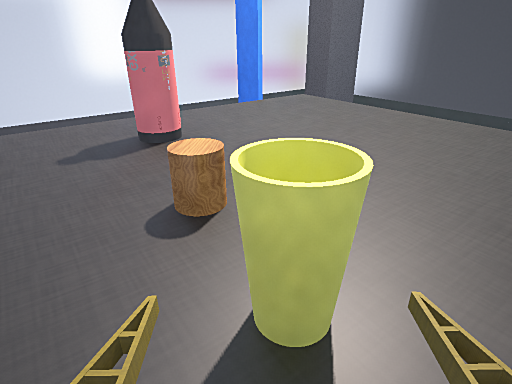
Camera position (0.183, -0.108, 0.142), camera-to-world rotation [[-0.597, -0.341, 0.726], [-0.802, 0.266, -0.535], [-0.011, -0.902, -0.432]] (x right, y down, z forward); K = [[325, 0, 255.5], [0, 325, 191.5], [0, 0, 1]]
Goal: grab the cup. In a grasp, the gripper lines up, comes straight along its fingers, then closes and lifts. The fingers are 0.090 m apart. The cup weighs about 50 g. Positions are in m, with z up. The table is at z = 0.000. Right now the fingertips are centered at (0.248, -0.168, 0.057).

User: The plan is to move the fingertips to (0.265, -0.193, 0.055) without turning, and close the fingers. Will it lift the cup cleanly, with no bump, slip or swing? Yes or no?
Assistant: No

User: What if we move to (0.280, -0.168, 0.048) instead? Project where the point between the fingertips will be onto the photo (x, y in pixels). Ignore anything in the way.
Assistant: (235, 273)

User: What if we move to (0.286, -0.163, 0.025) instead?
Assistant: (221, 307)

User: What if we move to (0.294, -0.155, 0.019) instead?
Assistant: (199, 316)

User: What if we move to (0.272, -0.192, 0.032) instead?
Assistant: (285, 289)

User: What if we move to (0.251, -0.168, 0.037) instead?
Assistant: (277, 333)

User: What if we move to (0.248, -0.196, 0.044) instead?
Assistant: (334, 293)
